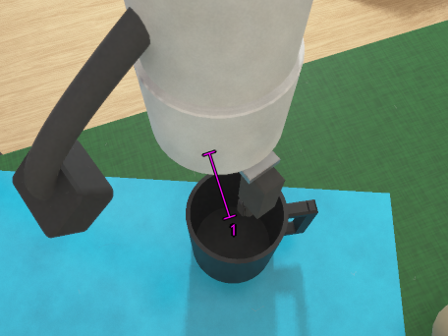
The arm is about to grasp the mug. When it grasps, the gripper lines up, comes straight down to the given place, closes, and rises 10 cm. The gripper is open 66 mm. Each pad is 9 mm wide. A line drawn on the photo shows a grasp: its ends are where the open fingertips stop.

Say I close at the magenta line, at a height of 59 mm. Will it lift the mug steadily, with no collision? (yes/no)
yes
